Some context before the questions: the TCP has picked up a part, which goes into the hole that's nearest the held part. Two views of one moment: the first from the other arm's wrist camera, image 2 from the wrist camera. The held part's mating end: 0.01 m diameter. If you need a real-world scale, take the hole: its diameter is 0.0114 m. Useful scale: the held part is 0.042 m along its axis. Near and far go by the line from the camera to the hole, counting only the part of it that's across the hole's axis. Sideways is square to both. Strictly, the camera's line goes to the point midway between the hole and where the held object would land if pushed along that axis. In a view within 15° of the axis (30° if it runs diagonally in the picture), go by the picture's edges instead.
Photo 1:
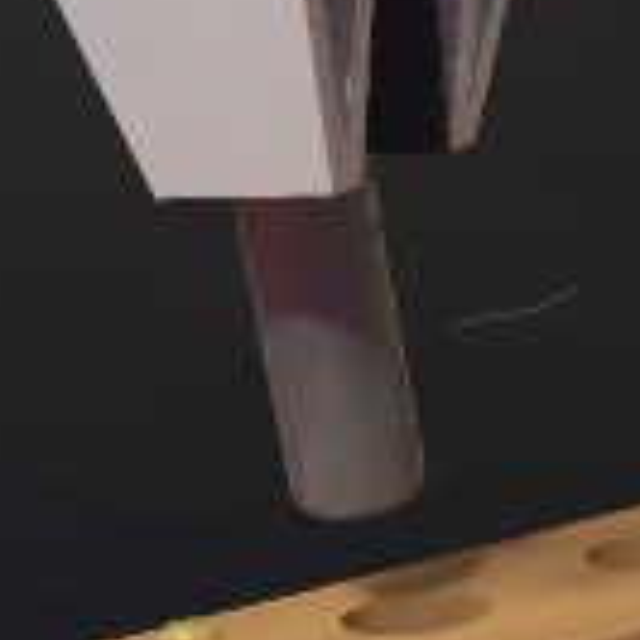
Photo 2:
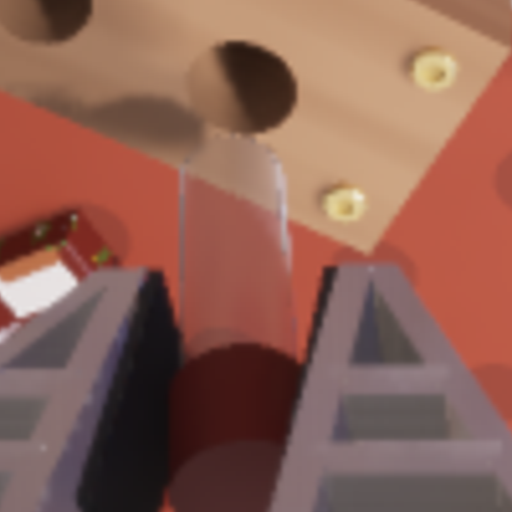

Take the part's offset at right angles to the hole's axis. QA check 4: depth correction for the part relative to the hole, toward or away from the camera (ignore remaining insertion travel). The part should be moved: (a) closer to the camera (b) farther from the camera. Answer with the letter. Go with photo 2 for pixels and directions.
a

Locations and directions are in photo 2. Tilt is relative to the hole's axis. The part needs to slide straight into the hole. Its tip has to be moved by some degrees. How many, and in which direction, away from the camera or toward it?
5 degrees, toward the camera.

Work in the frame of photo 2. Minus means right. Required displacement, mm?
1 mm

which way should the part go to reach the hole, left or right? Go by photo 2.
left

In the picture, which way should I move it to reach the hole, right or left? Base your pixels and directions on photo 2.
left

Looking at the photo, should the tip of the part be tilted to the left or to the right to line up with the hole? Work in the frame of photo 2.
To the right.

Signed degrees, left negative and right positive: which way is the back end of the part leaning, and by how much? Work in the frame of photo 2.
+11°

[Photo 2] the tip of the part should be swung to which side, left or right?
right
